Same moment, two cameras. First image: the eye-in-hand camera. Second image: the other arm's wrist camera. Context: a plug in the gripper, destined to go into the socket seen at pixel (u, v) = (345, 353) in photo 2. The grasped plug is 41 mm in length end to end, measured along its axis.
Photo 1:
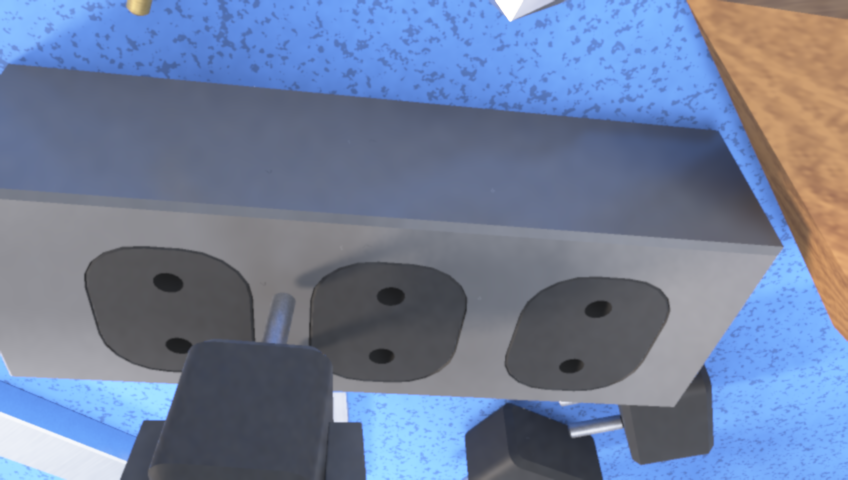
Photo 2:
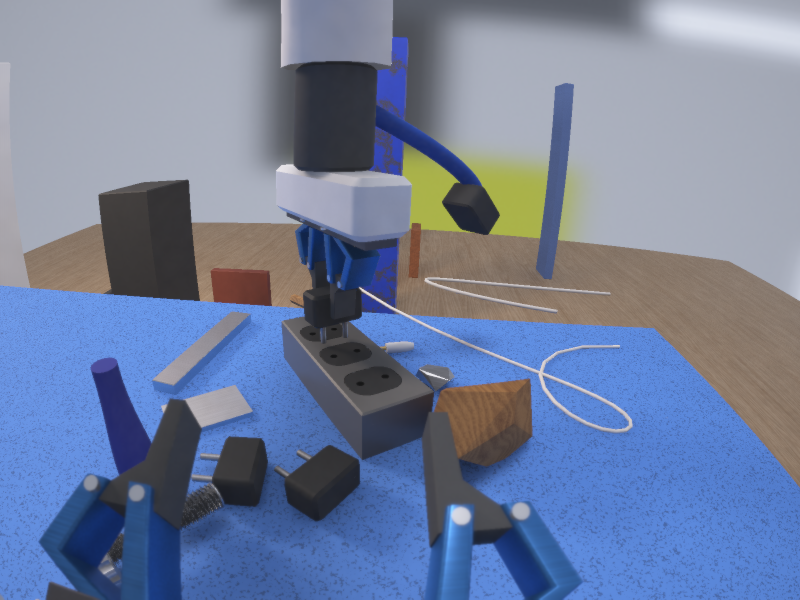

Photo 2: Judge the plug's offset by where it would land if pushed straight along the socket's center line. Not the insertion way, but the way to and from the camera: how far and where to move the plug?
17.4 mm closer to the camera
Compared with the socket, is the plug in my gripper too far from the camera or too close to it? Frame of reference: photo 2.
It's too far from the camera.
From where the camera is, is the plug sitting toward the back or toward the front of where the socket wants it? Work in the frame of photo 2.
back
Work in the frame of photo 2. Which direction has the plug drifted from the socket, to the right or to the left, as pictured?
It has drifted to the left.
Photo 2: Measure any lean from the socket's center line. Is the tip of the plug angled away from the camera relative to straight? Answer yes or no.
no
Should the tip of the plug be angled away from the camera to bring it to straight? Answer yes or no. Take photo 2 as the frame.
yes
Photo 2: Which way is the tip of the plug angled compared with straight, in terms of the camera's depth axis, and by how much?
Toward the camera, 3°
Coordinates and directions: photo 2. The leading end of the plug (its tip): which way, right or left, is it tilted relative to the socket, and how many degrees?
Right, 2°
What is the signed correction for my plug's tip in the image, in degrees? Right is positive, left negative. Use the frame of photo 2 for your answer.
-2°
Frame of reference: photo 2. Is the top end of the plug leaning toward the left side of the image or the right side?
Left side
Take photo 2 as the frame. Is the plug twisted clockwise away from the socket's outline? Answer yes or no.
No
